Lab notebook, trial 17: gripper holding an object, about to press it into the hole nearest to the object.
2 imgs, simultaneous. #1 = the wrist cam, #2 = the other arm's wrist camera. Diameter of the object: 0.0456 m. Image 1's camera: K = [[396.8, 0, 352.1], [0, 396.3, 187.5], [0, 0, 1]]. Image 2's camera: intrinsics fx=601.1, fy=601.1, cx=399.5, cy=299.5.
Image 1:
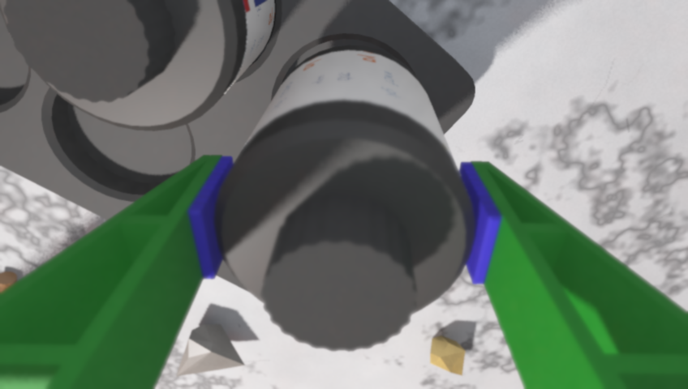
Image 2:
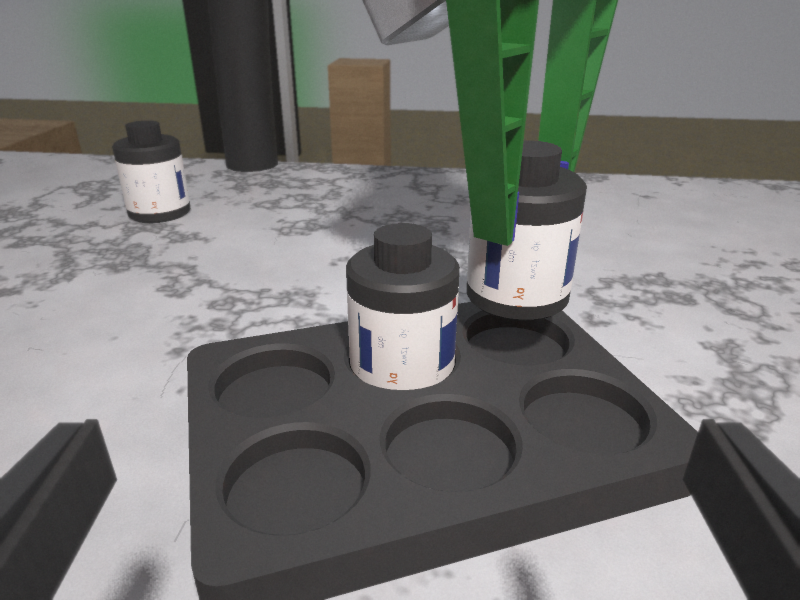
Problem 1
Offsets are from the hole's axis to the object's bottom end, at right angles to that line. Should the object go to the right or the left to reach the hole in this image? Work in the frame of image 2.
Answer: The right
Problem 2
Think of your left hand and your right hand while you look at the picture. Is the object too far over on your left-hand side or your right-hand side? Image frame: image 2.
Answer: It's too far over on the left-hand side.
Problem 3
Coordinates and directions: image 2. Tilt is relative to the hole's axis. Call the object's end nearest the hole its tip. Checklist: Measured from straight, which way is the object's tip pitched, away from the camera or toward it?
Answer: The tip is pitched 2° away from the camera.
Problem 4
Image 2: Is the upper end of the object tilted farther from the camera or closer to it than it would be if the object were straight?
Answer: closer
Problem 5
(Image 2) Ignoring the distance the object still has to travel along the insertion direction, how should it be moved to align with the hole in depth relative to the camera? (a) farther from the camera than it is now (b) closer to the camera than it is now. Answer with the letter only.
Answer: b
